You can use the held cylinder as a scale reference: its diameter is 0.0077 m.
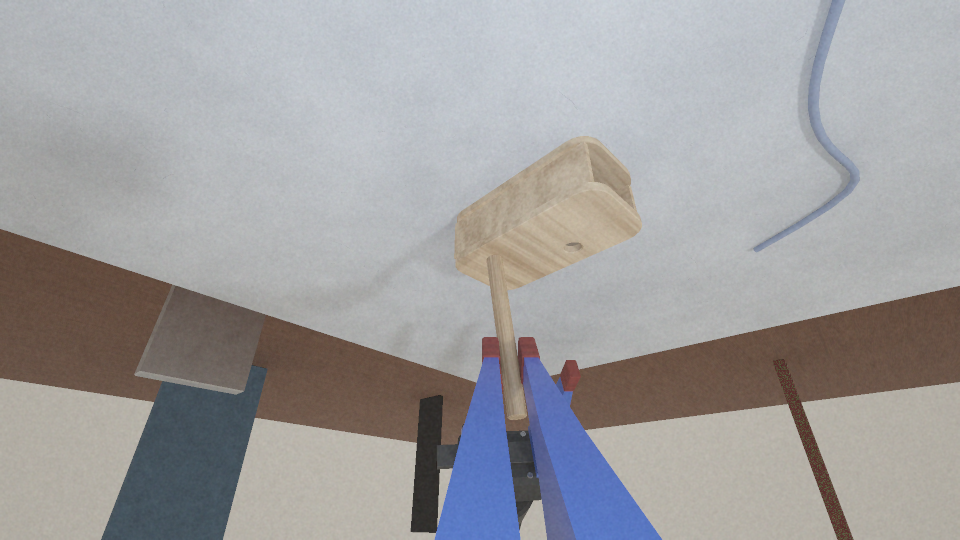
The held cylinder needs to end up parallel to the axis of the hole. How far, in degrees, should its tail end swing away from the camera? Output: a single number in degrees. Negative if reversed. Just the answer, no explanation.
+1
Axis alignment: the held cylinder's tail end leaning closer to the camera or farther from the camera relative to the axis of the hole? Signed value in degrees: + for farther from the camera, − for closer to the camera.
-1
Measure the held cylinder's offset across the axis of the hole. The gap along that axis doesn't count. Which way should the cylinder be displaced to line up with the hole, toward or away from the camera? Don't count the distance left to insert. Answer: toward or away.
away
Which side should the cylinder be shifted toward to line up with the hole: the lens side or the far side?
the far side
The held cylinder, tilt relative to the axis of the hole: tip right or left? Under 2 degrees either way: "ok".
Left
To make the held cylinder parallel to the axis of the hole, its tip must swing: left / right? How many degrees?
Right, 6 degrees
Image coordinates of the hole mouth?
(573, 248)
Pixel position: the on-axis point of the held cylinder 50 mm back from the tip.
(508, 356)
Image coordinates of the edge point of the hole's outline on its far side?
(572, 252)
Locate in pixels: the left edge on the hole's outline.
(563, 248)
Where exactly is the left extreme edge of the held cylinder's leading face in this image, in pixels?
(487, 259)
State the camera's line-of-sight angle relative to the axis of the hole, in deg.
57 degrees
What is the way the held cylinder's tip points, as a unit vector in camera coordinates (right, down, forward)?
[-0.10, -0.84, 0.53]
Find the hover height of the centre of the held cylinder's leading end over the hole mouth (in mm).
11 mm
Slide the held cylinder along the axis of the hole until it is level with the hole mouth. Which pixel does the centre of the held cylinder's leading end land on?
(493, 240)
